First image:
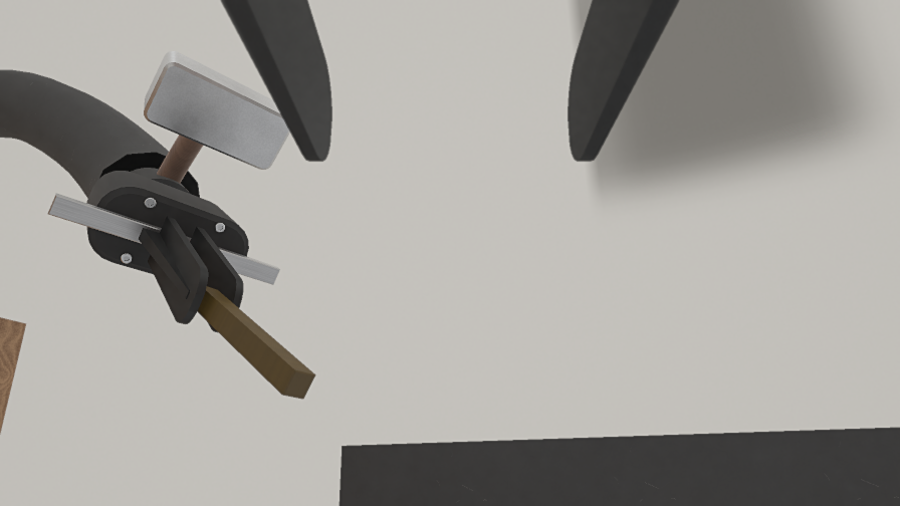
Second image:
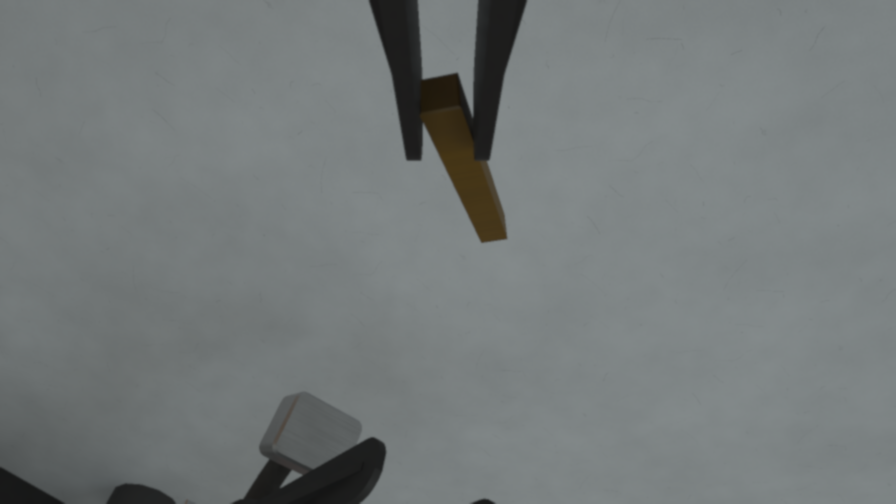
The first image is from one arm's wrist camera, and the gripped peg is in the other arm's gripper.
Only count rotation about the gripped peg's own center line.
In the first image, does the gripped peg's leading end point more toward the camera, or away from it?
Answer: Toward

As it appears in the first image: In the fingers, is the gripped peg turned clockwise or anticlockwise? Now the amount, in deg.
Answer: Clockwise, 4 deg
